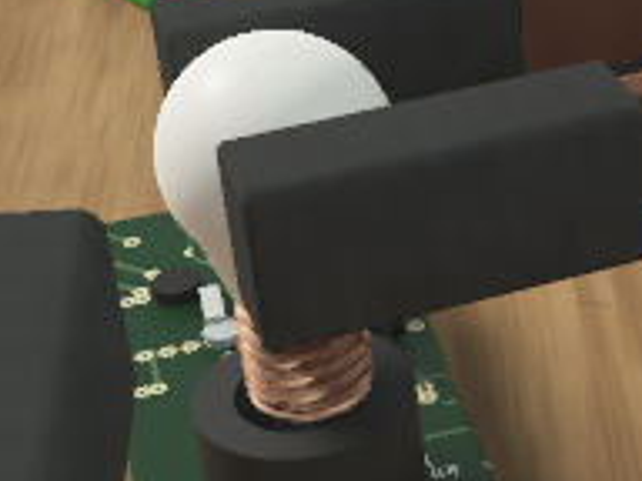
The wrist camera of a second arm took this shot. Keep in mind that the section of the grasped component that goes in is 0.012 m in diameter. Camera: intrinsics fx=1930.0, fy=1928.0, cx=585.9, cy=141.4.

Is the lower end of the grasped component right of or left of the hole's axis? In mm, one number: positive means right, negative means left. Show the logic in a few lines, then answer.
Bottom at (311, 386), hole at (303, 389)
Gap along the axis ≈ 0.2 mm
Pushed straight in, it lands at (311, 388)
Its miss has a component of 8.2 px right
Scale that way ≈ 10.87 px/mm
Offset = 8.2 / 10.87 = 0.8 mm
Answer: 0.8

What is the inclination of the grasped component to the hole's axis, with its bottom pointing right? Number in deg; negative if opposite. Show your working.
Bottom at (311, 386)
30 mm back along its center line: (270, 101)
If it were straight, that would be at (270, 101)
The difference has a component of 0.0 px left
At about 11.81 px/mm, that's 0.0 / 11.81 = 0.0 mm
Its top leans asin(0.0 / 30) = 0° that way
Answer: 0
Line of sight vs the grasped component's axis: 55°
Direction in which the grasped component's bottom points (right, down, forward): [0.05, 0.88, 0.48]
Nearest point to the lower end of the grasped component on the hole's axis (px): (303, 388)
